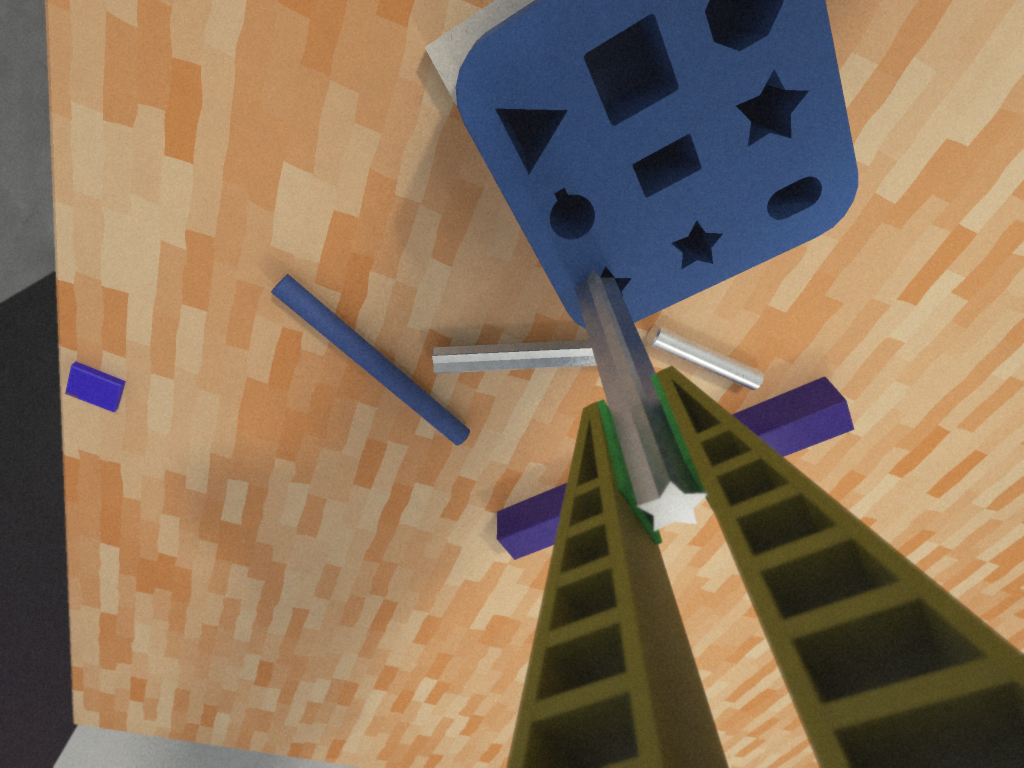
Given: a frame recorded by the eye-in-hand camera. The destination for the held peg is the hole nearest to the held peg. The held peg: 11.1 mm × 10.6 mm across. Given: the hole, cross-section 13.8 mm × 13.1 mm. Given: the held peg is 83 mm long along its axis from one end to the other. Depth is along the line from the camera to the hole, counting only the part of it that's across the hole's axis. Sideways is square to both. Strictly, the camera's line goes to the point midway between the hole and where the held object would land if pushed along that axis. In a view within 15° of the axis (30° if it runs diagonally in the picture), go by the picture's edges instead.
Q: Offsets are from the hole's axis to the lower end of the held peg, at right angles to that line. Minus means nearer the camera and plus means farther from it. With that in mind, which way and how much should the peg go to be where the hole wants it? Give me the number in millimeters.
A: +2 mm
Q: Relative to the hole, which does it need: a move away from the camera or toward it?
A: away
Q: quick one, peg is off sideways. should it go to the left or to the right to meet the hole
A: to the right
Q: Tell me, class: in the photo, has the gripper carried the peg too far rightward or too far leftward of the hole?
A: It has carried it too far leftward.
